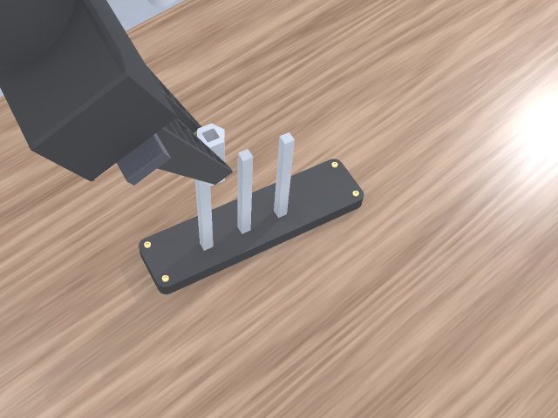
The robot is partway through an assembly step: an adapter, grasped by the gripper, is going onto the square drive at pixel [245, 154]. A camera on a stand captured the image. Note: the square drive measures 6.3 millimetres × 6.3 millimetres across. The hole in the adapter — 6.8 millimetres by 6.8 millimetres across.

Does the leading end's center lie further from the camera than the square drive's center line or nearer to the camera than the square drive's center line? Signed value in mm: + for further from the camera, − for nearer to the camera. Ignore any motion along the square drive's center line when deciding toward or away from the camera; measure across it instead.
-14.7

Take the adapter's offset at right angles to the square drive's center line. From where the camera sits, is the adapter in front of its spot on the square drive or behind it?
in front

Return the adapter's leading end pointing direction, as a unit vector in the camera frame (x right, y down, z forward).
[-0.05, 0.55, 0.83]

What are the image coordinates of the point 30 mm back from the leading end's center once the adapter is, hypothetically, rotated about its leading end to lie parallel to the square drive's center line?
[210, 138]

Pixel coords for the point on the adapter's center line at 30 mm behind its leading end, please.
[210, 138]

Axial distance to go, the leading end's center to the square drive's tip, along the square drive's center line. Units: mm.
1.9 mm

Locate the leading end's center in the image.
[212, 174]

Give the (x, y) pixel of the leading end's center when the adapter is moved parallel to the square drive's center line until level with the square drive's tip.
[212, 176]

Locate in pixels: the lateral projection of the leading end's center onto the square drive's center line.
[245, 152]
